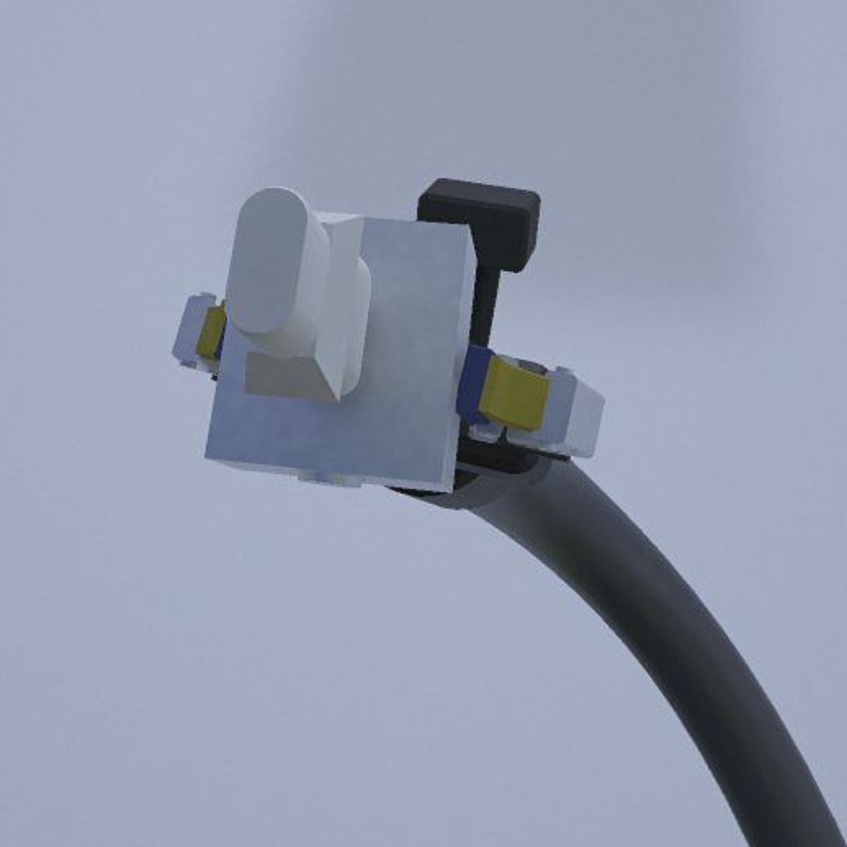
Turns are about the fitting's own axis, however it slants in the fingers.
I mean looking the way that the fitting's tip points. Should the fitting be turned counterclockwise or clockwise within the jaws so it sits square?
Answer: Counterclockwise
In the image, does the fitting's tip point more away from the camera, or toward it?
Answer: Toward
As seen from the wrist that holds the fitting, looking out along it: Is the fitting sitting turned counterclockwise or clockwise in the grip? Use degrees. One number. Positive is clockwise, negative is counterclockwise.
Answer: 8
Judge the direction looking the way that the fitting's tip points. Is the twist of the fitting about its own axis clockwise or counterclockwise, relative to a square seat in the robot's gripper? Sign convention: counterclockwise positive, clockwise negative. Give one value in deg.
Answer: -8
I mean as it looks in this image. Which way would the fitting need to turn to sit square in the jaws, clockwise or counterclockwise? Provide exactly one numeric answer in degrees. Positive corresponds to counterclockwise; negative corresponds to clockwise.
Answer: -8
